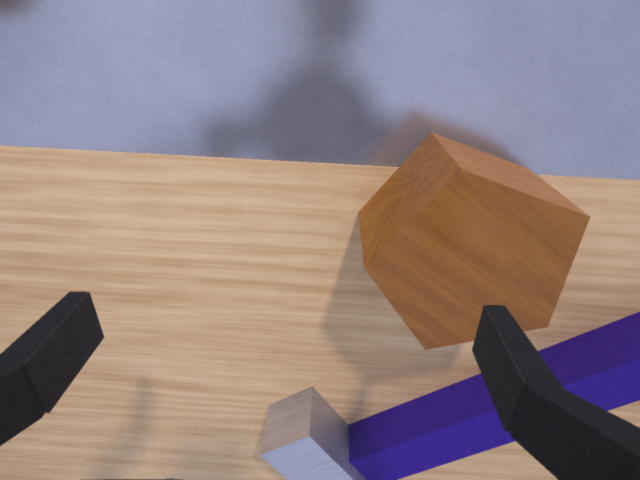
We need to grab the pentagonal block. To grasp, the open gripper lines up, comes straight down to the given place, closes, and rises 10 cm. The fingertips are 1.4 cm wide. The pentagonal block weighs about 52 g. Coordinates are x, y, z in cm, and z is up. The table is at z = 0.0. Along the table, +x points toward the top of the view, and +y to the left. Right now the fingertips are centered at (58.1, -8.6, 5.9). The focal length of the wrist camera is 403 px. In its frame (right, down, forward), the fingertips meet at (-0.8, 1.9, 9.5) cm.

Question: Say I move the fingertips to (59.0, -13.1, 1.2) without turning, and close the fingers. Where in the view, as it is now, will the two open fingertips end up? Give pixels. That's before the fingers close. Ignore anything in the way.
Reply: (299, 201) and (578, 208)

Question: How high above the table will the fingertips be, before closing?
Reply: 1.2 cm

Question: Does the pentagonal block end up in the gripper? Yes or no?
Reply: Yes
